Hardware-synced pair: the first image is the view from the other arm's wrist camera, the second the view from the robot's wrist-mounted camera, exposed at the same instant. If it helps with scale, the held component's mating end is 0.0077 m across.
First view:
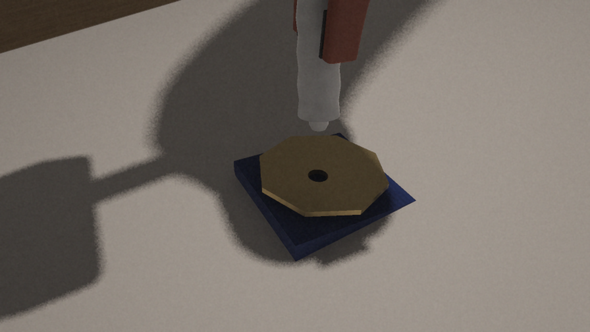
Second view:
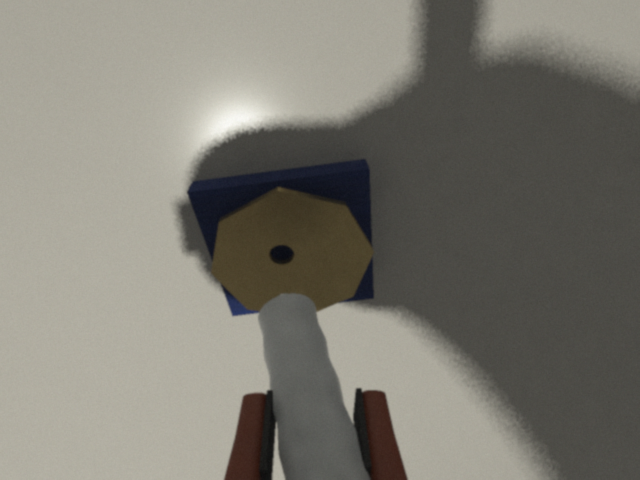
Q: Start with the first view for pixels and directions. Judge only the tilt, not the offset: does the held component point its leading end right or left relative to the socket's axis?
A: Right

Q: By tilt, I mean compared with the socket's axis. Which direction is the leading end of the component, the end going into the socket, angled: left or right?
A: right

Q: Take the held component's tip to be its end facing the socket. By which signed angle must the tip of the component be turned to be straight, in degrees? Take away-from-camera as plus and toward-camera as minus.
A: +9°

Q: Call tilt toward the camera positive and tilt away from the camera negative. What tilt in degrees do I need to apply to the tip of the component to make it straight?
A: -9°

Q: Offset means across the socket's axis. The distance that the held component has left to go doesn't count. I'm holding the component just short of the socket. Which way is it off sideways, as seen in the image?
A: Left.

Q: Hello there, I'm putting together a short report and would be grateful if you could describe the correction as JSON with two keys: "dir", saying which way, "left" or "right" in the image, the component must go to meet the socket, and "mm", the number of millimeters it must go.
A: {"dir": "right", "mm": 1.6}
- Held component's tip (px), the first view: (318, 128)
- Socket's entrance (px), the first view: (318, 175)
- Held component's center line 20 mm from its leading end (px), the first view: (318, 78)
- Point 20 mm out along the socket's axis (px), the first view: (322, 135)
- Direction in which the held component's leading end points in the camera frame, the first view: [0.02, 0.89, 0.46]
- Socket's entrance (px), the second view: (281, 254)
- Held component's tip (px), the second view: (283, 300)
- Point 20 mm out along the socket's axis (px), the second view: (280, 296)
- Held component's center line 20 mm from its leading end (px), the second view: (297, 356)
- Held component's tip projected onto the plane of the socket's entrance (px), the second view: (284, 251)
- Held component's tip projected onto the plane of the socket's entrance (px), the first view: (314, 174)

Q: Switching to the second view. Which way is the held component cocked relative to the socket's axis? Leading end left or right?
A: Left
